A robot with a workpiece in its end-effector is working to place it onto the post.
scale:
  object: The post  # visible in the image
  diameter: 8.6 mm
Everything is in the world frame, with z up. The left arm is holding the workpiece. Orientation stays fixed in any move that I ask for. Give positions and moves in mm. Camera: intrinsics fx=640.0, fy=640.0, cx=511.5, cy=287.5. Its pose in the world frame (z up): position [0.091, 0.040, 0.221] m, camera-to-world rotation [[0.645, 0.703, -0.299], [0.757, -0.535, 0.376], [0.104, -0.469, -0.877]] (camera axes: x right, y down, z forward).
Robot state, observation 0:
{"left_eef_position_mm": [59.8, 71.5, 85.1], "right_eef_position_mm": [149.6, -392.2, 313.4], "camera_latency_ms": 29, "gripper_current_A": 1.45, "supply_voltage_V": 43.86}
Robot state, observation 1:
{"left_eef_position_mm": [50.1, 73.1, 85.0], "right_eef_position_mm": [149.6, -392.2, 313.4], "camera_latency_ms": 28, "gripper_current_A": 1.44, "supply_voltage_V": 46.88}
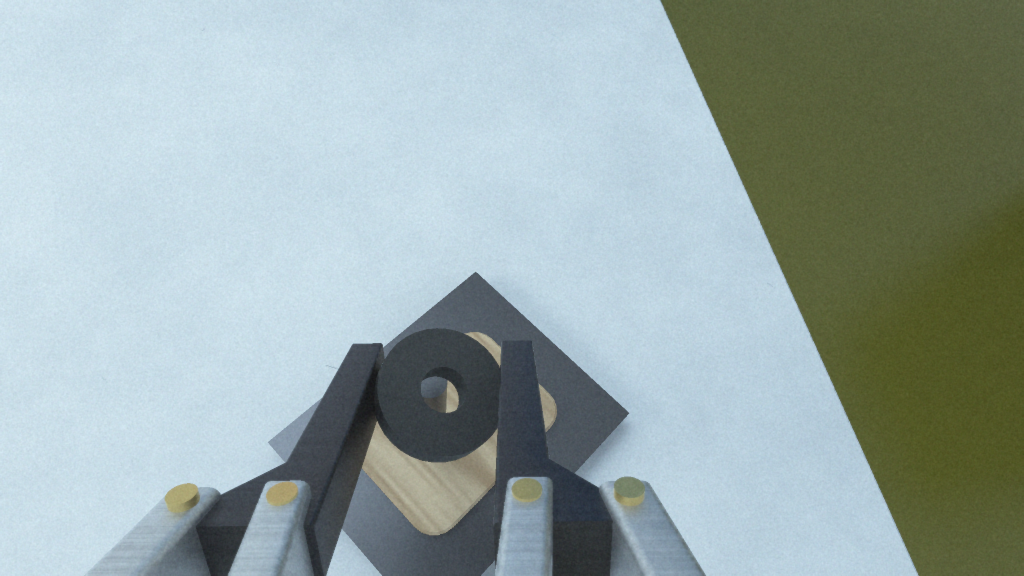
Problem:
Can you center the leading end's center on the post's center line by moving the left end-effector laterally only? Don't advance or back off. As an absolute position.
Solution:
[41.3, 77.8, 85.0]
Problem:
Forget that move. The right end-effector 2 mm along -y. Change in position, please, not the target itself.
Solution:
[0.0, -2.0, 0.0]
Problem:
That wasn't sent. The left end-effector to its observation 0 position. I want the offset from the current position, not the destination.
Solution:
[9.7, -1.6, 0.1]
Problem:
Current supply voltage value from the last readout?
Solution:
46.88 V
